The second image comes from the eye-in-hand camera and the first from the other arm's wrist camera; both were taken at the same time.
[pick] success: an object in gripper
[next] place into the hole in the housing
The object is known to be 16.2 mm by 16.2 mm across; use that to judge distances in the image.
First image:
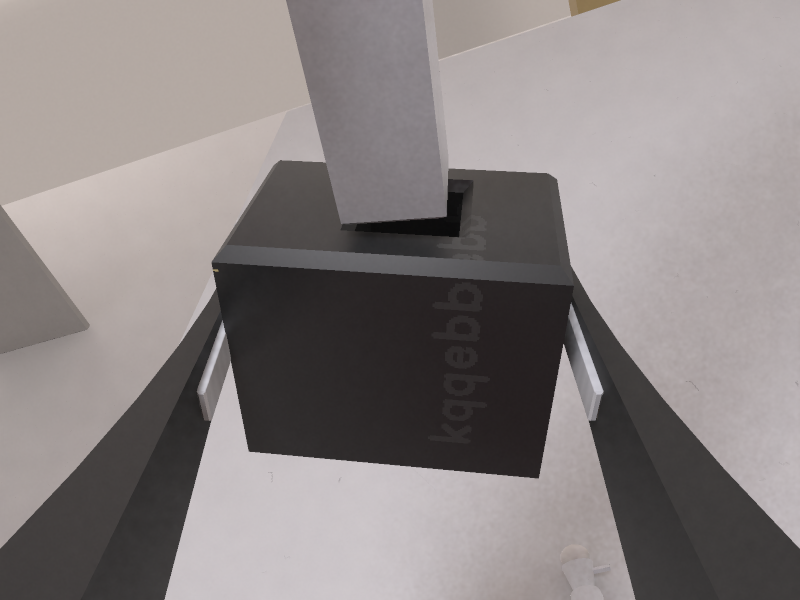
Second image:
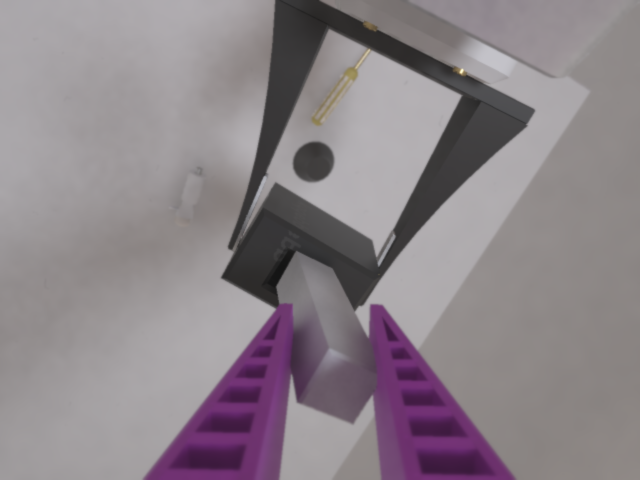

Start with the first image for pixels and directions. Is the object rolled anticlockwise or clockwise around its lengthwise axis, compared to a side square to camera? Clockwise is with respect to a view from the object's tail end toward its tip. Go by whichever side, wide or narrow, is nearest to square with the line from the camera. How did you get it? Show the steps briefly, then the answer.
Across its tip, its midline runs from (353, 197) to (442, 190)
Square to the camera, that would run from (353, 201) to (442, 186)
So it's rolled about 10° clockwise
So: Clockwise

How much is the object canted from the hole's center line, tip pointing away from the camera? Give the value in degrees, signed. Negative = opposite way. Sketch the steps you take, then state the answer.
If it were straight, the object would be seen about 63° from end-on
It's seen about 56° from end-on
Its tail end leans 63 - 56 = 7° nearer to the camera, so its tip points further from the camera
So: 7

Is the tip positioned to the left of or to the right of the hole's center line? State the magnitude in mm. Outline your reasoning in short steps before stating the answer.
Tip at (397, 194), hole at (411, 203)
Gap along the axis ≈ 4.0 mm
Pushed straight in, it lands at (398, 216)
Its miss has a component of 13.2 px to the left
Scale that way ≈ 5.97 px/mm
Offset = 13.2 / 5.97 = 2.2 mm
So: Left, 2.2 mm

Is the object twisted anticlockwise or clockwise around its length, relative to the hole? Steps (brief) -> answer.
Across its tip, its midline runs from (353, 197) to (442, 190)
Matched to the hole, that would run from (354, 196) to (442, 191)
So it's rolled about 2° anticlockwise
So: Anticlockwise

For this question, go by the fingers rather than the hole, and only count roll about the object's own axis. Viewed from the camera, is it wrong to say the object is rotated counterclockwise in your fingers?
Yes

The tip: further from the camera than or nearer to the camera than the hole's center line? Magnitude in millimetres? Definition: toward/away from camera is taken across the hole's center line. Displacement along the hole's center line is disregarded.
Nearer, 4.4 mm

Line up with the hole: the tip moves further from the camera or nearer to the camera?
Further
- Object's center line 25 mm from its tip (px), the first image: (372, 41)
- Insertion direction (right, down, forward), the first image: [0.00, 0.81, 0.59]
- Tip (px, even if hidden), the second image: (304, 276)
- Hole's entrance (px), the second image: (295, 279)
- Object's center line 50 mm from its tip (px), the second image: (324, 337)
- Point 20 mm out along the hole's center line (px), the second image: (291, 302)
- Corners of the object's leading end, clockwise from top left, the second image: (296, 253), (329, 268), (311, 299), (279, 284)
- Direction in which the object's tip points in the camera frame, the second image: [-0.14, -0.28, 0.95]
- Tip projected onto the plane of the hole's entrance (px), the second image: (304, 272)
